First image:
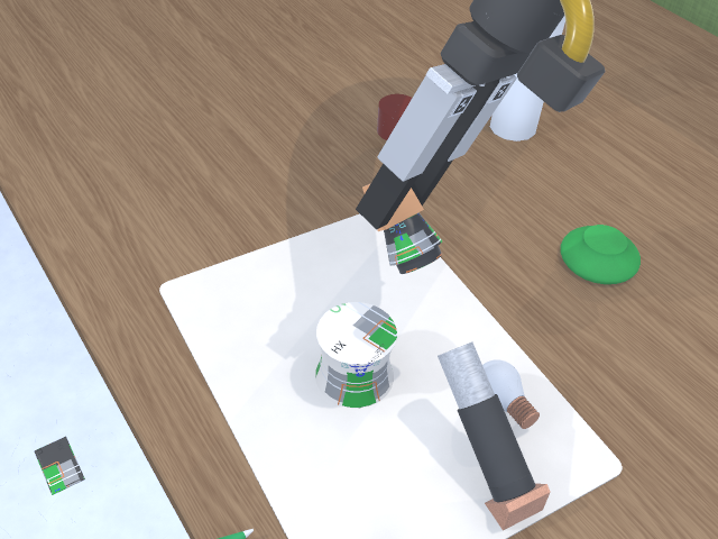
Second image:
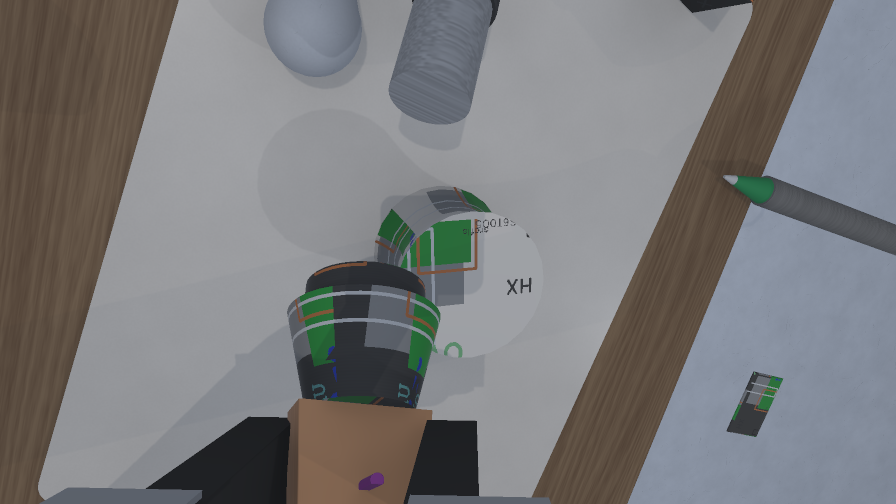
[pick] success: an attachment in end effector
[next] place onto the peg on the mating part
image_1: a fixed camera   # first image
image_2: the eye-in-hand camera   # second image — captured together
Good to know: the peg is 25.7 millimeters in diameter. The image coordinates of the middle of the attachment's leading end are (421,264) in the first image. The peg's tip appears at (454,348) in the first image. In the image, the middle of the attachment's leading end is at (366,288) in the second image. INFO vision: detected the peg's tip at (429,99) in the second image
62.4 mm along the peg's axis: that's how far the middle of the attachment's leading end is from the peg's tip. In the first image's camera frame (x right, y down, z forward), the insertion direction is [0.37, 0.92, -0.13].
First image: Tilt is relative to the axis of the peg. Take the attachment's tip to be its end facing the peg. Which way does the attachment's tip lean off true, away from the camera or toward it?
Away
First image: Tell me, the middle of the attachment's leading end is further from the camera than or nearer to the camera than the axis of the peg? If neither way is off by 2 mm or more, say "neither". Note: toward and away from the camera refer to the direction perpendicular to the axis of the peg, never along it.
further
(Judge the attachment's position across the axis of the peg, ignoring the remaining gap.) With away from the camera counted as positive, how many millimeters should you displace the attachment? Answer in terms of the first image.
-4.7 mm
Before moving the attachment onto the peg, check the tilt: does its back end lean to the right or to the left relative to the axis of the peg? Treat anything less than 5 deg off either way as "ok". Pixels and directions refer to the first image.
ok
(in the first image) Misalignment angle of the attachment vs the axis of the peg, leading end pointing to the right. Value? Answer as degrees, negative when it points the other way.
2
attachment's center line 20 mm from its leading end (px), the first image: (409,238)
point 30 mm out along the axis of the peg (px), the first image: (437,307)
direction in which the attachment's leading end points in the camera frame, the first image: [0.43, 0.90, 0.12]
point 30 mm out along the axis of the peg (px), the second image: (407,184)
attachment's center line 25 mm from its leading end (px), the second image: (362,378)
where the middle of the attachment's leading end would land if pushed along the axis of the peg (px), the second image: (416,101)
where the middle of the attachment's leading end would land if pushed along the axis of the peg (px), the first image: (456,348)
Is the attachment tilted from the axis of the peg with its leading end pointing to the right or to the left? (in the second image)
left
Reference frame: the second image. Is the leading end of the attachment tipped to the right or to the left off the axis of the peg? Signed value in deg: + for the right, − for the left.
-11
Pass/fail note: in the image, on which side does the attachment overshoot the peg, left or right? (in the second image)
Left
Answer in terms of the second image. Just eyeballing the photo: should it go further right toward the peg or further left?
It should go further right.
